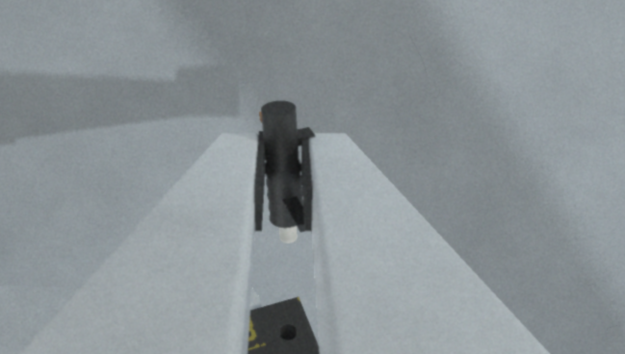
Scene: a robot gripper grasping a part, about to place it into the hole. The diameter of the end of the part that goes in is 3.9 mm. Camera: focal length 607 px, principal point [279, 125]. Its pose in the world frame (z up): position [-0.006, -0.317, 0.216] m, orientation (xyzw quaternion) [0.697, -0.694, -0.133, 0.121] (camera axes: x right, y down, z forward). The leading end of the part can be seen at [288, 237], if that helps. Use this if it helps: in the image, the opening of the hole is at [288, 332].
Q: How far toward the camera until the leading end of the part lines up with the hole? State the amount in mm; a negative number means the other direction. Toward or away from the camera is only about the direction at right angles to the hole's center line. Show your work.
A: Tip at [288, 237], hole at [288, 332]
Gap along the axis ≈ 27.4 mm
Pushed straight in, it lands at [287, 308]
Its miss has a component of 23.5 px away from the camera
Scale that way ≈ 3.57 px/mm
Offset = 23.5 / 3.57 = 6.6 mm
Answer: +6.6
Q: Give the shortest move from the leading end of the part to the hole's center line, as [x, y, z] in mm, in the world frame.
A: [-2.2, -0.1, 6.2]
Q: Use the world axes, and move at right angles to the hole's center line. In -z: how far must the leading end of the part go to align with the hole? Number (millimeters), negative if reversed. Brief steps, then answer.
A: Move right ≈ 0.1 mm, along [0.00, -1.00, 0.00]
Move away from the camera ≈ -6.6 mm, along [0.33, 0.00, -0.95]
z: 0.1 × 0.0 + -6.6 × -0.95 = 6.3 mm
Answer: -6.3
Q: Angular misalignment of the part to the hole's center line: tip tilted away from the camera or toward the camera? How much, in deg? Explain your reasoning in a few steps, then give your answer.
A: If it were straight, the part would be seen about 40° from end-on
It's seen about 51° from end-on
Its back end leans 51 - 40 = 11° away from the camera, so its tip points toward the camera
Answer: Toward, 11 deg
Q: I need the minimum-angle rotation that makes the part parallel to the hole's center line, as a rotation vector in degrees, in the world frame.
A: [1, -11, -4]
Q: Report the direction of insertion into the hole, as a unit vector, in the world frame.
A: [-0.95, 0.00, -0.33]
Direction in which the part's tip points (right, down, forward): [0.07, 0.88, 0.48]
